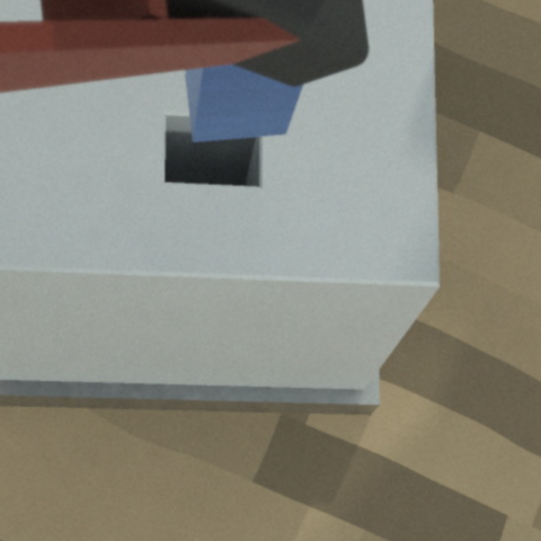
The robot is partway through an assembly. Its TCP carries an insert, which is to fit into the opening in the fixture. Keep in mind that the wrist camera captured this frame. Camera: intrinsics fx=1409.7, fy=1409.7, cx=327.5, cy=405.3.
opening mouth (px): (212, 149)
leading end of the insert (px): (235, 105)
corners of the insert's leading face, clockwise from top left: (184, 76), (277, 69), (286, 134), (192, 142)
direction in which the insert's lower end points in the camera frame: [-0.14, 0.11, 0.98]
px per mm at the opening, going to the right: 8.2
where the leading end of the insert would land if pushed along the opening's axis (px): (222, 173)
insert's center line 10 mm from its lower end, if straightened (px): (243, 64)
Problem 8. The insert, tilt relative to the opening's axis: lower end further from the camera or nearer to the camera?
further
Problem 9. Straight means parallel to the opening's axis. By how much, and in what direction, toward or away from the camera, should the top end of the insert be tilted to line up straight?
6° away from the camera
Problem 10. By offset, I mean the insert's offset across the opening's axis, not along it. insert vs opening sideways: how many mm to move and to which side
2 mm, left
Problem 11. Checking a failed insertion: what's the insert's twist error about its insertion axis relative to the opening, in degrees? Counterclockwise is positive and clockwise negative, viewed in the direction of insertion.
8°
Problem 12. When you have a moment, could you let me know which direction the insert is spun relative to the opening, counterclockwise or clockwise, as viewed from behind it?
Counterclockwise
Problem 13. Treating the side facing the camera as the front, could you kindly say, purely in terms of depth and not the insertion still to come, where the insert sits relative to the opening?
In front of it
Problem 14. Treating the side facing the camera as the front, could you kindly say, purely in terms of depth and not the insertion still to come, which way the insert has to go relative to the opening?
Toward the back
